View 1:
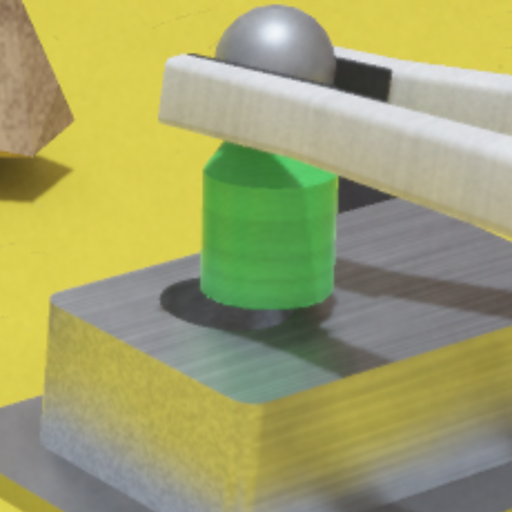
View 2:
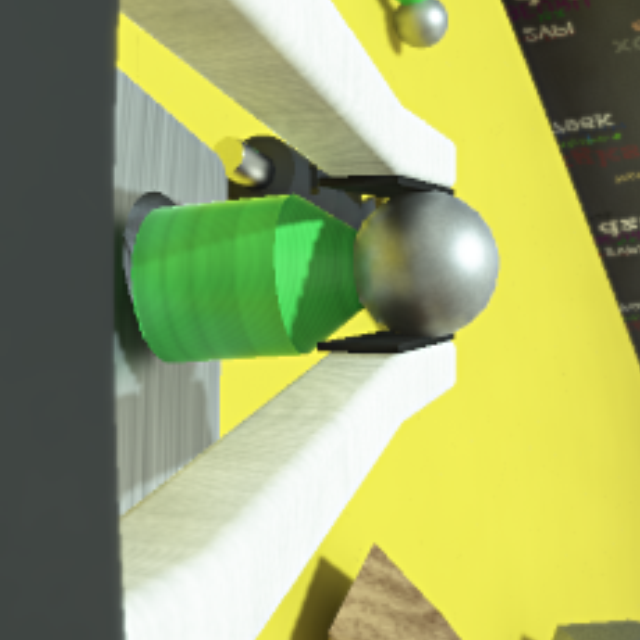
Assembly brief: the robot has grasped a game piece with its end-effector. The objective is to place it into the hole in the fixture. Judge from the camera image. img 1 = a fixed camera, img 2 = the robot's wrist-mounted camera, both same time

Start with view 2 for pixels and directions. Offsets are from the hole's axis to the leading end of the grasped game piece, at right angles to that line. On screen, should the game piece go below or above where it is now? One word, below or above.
above
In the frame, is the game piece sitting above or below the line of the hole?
Below
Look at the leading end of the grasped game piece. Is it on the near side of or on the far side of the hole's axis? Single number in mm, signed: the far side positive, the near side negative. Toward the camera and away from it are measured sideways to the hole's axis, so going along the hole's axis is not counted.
-6
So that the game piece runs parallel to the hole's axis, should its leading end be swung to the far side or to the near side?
far side
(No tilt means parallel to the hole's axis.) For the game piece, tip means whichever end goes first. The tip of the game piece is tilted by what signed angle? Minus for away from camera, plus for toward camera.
+5°
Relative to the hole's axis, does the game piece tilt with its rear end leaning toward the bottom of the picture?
yes
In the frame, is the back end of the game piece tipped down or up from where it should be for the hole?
down
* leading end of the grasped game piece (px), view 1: (266, 289)
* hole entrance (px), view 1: (226, 303)
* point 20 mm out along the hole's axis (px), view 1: (236, 195)
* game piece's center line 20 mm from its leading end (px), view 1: (270, 177)
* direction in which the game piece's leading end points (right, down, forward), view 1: [0.02, 0.92, 0.39]
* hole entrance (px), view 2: (163, 266)
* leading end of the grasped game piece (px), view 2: (164, 285)
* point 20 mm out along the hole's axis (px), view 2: (281, 248)
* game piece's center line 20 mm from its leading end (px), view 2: (292, 275)
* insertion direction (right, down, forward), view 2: [-0.96, 0.13, 0.25]
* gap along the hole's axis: 3 mm
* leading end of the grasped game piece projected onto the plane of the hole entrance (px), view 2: (147, 288)
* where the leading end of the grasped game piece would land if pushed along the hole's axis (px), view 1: (264, 305)
